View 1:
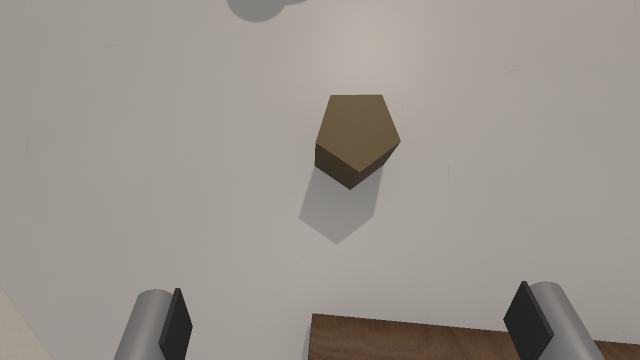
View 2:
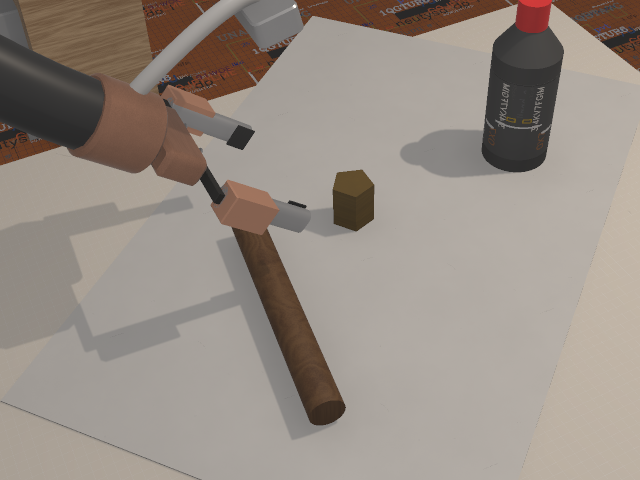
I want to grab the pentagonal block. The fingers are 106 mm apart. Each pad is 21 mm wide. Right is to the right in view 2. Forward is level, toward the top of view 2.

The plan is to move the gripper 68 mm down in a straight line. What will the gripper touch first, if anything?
The wooden rod
